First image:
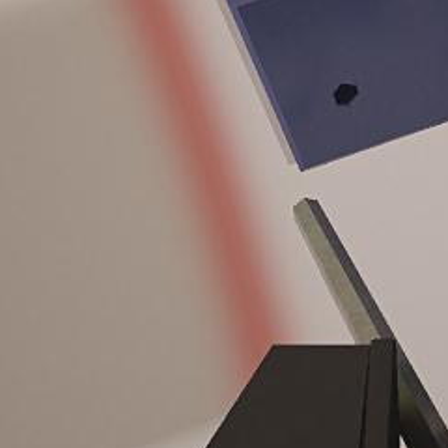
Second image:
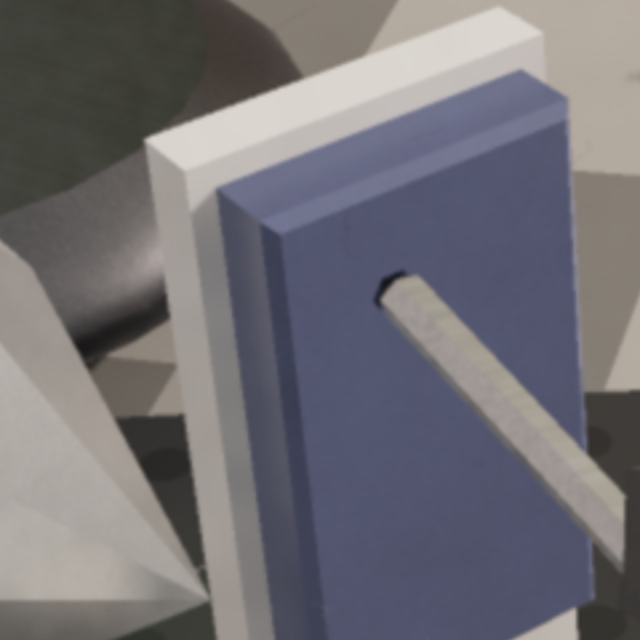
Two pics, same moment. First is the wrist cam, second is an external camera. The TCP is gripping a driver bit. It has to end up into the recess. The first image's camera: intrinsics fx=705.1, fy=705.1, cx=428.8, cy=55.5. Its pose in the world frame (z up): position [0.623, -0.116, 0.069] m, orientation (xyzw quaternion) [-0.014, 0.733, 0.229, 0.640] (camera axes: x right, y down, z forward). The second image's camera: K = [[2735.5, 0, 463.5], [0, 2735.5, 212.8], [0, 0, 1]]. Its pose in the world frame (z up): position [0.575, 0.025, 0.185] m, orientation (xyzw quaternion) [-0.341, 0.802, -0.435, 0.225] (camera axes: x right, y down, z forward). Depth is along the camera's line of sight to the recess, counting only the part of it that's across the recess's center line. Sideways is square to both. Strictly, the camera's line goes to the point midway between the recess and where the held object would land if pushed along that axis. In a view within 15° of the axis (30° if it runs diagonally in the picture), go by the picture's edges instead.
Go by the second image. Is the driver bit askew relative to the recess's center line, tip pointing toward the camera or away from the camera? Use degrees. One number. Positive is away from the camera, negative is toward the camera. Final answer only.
-10.8
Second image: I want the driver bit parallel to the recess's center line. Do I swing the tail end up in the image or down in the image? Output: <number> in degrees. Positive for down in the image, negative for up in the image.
-7.9
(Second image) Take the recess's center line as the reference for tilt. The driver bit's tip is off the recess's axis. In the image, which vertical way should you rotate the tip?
Down
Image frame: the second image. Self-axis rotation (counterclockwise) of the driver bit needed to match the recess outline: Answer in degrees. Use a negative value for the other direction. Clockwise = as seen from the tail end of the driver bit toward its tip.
13.9
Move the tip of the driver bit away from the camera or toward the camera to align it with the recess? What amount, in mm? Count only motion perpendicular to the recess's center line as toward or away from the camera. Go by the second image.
10.9 mm away
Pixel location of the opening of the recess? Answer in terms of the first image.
(346, 95)
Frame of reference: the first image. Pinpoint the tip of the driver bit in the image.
(305, 209)
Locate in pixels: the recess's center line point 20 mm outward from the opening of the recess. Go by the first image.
(366, 182)
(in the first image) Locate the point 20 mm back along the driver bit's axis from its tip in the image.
(361, 314)
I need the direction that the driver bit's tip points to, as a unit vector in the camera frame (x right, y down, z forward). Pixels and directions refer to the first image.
[-0.42, -0.34, 0.84]
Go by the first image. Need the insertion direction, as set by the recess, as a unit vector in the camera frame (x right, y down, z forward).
[-0.21, -0.43, 0.88]
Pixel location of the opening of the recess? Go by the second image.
(394, 292)
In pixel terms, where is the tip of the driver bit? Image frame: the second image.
(400, 293)
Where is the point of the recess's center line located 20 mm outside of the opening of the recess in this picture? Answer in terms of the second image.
(550, 412)
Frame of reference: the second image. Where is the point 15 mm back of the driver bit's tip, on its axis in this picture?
(526, 429)
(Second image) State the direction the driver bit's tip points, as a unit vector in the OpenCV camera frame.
[-0.57, -0.58, 0.58]
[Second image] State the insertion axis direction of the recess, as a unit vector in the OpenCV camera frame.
[-0.56, -0.40, 0.72]
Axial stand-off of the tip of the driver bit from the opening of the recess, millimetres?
12.0 mm
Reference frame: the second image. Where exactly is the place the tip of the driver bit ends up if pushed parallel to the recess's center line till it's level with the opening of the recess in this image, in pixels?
(309, 223)
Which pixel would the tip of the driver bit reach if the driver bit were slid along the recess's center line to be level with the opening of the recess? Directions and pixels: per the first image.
(300, 154)
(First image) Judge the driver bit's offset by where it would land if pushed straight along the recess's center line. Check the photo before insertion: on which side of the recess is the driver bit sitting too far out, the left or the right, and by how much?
The left, 7.3 mm
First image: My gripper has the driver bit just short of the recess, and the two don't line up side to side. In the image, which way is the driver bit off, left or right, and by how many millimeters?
Left, 7.3 mm
